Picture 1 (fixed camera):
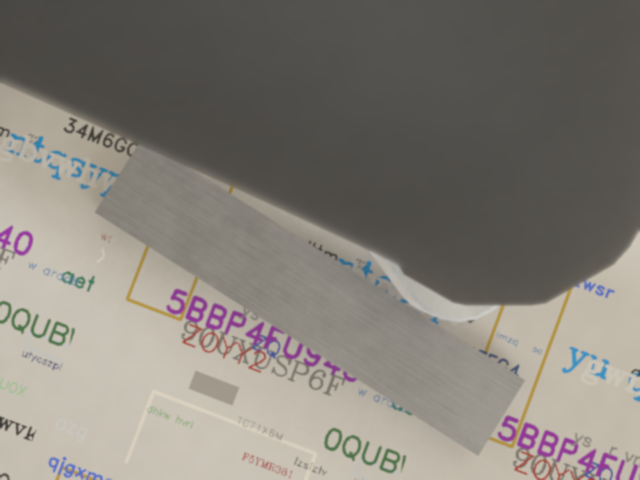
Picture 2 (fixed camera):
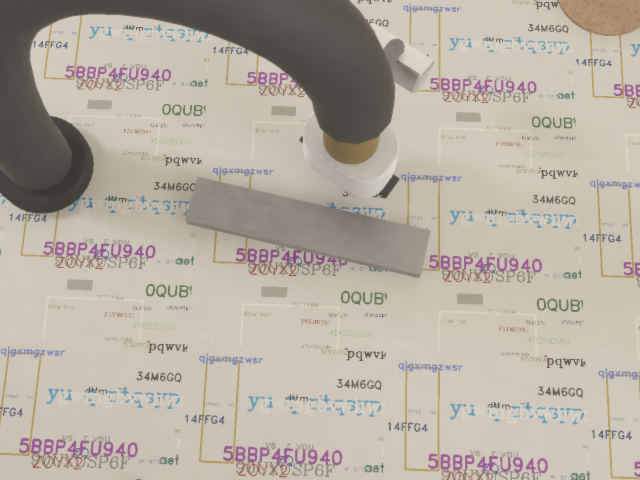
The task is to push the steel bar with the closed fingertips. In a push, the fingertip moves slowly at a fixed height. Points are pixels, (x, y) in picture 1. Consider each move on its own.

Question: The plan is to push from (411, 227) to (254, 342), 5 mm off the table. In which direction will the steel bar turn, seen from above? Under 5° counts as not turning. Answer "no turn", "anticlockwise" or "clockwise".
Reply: clockwise

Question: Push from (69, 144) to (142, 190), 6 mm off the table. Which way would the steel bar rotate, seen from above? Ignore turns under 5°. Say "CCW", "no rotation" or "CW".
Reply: no rotation

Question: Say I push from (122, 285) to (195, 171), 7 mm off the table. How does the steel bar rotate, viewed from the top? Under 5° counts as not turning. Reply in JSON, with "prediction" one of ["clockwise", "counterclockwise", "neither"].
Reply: {"prediction": "clockwise"}

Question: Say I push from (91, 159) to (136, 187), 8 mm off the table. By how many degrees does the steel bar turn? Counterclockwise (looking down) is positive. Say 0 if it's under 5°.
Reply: 0

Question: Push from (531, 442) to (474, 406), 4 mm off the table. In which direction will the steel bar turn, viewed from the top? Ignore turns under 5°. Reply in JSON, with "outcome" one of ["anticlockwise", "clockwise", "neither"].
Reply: {"outcome": "neither"}

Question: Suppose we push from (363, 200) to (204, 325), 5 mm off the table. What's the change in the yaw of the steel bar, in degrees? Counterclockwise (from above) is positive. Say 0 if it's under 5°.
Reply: 32

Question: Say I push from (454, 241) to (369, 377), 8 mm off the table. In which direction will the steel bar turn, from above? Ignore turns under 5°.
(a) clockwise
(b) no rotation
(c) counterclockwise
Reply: a

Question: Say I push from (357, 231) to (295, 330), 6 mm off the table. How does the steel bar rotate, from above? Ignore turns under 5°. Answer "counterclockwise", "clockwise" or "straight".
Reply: clockwise

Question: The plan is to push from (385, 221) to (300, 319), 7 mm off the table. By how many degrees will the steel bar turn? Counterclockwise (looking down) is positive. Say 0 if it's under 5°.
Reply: -20

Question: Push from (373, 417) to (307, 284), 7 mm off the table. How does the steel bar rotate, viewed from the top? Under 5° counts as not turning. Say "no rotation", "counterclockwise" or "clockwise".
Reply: counterclockwise

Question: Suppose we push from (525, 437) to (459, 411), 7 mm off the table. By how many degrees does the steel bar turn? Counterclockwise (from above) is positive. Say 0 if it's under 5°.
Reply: 0

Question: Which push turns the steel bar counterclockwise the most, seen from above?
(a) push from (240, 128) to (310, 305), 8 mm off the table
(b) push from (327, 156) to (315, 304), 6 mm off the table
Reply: (a)
